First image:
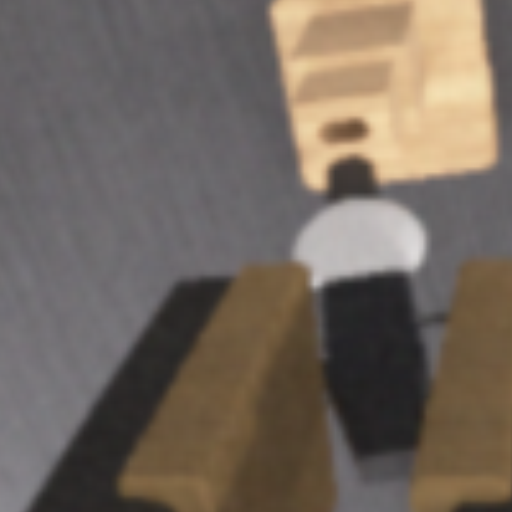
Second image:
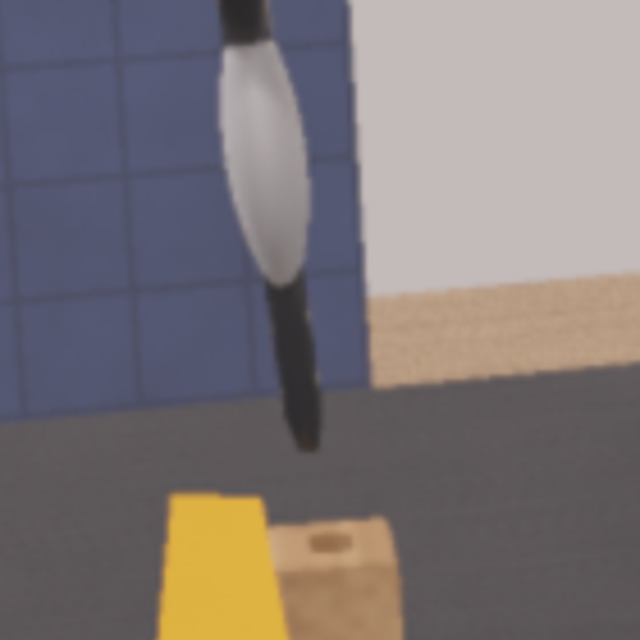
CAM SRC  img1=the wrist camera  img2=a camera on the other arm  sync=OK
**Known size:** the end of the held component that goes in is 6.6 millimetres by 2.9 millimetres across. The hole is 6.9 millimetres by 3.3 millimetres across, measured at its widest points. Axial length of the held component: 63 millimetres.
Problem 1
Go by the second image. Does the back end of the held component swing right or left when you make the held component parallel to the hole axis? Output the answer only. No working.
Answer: right

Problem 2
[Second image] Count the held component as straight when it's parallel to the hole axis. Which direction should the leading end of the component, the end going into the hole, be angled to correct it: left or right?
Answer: left

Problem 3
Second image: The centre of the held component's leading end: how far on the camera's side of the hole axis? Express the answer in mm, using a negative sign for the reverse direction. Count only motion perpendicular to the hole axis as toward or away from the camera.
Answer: 1.1

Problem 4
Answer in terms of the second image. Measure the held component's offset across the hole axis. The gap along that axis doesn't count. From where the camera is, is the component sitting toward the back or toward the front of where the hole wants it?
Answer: front

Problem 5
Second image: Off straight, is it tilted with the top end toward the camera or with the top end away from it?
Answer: Top toward

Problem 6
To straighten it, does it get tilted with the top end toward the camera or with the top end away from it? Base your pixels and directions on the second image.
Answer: Top away

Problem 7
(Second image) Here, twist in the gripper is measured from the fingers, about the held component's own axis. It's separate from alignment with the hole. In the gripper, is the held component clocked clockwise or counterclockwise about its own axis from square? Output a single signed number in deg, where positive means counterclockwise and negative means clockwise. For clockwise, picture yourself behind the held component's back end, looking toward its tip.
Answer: 3
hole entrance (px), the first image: (344, 131)
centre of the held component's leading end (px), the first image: (348, 160)
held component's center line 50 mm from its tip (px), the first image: (378, 383)
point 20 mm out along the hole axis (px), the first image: (328, 189)
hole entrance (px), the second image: (331, 541)
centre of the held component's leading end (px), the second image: (309, 445)
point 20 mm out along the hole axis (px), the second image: (315, 279)
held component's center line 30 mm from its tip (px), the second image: (251, 58)
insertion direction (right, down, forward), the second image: [0.05, 0.99, 0.10]
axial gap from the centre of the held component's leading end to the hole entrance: 7.7 mm
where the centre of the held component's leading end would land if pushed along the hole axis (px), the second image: (315, 546)
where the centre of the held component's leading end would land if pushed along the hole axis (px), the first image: (354, 139)

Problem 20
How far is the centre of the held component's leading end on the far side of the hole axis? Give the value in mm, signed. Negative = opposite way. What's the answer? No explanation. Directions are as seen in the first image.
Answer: 0.7

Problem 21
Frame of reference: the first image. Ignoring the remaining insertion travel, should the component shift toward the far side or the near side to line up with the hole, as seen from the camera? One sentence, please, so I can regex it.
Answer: It should shift toward the near side.

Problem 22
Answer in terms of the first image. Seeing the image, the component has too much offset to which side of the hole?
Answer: The right

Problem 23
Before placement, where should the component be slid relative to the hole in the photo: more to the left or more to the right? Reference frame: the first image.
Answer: It should be slid more to the left.

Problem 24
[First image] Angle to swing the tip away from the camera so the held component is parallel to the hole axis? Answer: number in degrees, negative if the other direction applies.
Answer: 2

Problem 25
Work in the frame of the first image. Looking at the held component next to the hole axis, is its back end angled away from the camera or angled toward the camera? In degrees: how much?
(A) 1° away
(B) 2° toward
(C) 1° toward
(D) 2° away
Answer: D
